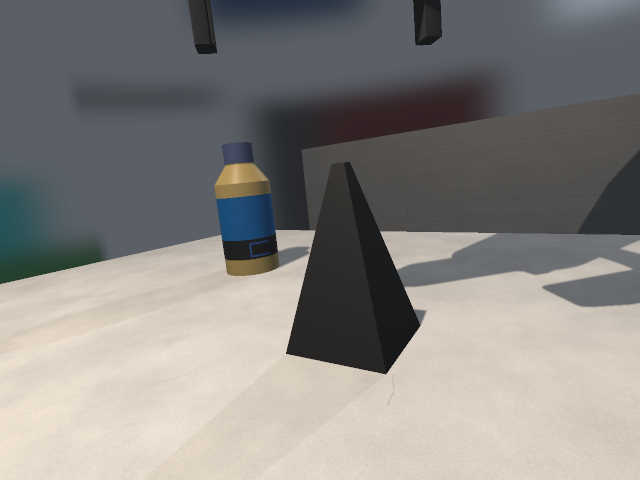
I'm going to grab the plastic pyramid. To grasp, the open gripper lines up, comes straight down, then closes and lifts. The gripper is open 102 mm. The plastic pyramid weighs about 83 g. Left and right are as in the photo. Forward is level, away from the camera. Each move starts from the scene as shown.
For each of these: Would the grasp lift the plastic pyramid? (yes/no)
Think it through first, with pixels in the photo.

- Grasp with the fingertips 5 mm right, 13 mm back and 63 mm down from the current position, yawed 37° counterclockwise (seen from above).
Open fingertips: (263, 181) and (401, 168)
Their height above the table: 84 mm
Way in: clear.
The fingers overlap it by 5 mm from their tips.
Width at the pads: 10 mm
Once gripped, the pads press on it about 15° from head-on.
Weight: about 83 g
Center of mass: (352, 292), 0 mm horizontally from the middle of where it's gripped
The pads can hold that.
Answer: yes

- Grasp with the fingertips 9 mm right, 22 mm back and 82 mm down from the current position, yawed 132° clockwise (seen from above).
Open fingertips: (297, 235) and (397, 203)
Their height above the table: 64 mm
Way in: clear.
The fingers overlap it by 25 mm from their tips.
Width at the pads: 18 mm
Once gripped, the pads press on it about 15° from head-on.
Weight: about 83 g
Center of mass: (352, 292), 6 mm horizontally from the middle of where it's gripped
The pads can hold that.
Answer: yes

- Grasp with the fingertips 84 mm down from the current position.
Open fingertips: (240, 227) and (428, 204)
Their height above the table: 63 mm
Way in: clear.
The fingers overlap it by 11 mm from their tips.
They meet a corner or a slope.
That's too steep for friction to hold.
Answer: no

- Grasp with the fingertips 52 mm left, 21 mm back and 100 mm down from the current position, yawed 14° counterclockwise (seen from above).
Open fingertips: (116, 286) and (330, 246)
Their height above the table: 47 mm
Way in: a finger hits the plastic pyramid at (337, 203).
Answer: no

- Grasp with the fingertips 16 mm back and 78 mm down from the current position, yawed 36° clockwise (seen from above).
Open fingertips: (252, 211) and (451, 199)
Their height above the table: 69 mm
Way in: clear.
The fingers overlap it by 20 mm from their tips.
Width at the pads: 17 mm
Once gripped, the pads press on it about 15° from head-on.
Weight: about 83 g
Center of mass: (352, 292), 2 mm horizontally from the middle of where it's gripped
The pads can hold that.
Answer: yes

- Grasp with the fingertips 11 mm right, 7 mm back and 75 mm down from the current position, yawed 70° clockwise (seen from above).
Open fingertips: (310, 196) and (440, 195)
Their height above the table: 72 mm
Way in: clear.
The fingers overlap it by 11 mm from their tips.
They meet a corner or a slope.
That's too steep for friction to hold.
Answer: no
